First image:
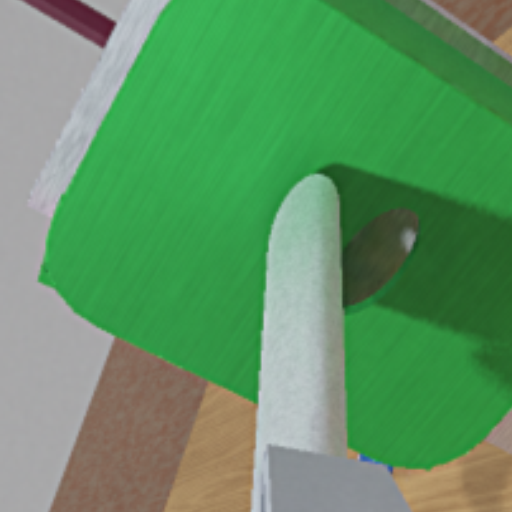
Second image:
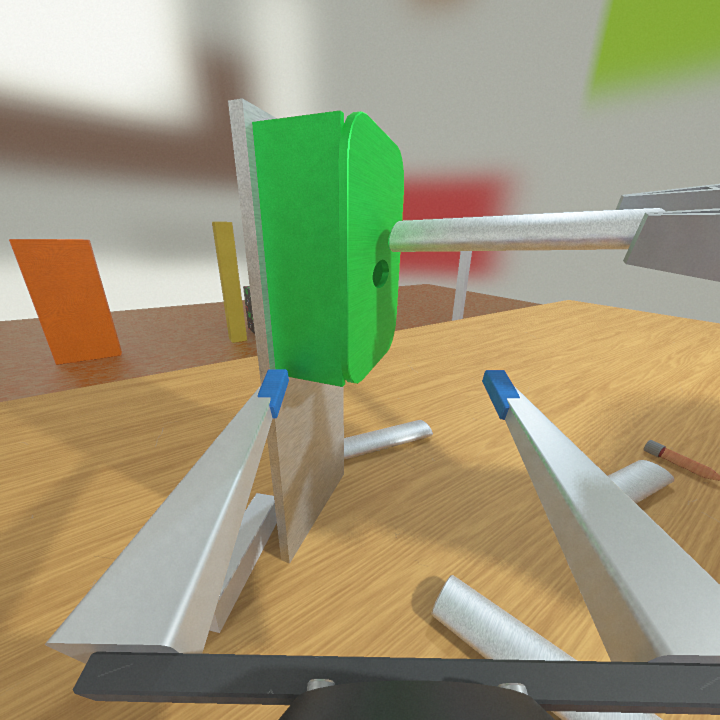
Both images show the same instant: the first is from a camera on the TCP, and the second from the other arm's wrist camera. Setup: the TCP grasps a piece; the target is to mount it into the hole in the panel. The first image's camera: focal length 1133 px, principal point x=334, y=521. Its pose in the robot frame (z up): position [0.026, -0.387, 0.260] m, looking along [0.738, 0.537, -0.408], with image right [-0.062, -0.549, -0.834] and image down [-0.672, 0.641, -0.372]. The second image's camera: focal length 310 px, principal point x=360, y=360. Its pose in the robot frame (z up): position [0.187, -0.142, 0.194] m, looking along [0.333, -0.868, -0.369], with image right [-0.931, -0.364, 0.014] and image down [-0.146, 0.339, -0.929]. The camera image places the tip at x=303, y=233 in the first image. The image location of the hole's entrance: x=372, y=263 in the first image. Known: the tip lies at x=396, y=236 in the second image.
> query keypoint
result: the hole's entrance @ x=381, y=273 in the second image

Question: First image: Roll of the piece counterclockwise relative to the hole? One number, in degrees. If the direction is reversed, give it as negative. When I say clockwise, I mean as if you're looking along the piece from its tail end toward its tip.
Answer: 16
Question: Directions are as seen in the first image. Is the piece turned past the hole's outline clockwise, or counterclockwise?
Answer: counterclockwise
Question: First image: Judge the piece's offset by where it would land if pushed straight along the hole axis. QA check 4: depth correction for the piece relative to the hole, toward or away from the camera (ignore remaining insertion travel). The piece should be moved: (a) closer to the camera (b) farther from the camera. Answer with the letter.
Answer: b
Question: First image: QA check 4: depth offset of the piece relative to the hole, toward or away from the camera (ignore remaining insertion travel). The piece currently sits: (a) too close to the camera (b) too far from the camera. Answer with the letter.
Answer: a
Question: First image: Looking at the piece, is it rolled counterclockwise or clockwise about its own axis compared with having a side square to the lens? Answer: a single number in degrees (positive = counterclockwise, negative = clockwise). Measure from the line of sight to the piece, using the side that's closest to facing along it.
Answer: -15
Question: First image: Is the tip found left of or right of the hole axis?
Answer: left
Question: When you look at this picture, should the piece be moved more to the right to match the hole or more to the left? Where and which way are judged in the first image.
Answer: right
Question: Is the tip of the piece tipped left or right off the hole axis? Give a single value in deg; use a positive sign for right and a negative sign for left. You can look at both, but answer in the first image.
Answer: 3
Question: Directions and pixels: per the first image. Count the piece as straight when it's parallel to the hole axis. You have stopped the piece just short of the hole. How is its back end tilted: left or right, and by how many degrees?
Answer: Left, 3°
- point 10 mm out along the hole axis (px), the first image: x=377, y=287
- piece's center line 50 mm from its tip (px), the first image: x=300, y=380
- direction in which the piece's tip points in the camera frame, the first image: [-0.01, -0.68, 0.74]
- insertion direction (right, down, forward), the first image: [-0.07, -0.67, 0.74]
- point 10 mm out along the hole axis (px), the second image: x=400, y=274
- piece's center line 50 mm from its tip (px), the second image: x=508, y=232
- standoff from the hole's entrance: 6.5 mm
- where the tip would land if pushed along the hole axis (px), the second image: x=383, y=236
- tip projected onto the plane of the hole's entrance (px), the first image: x=301, y=218
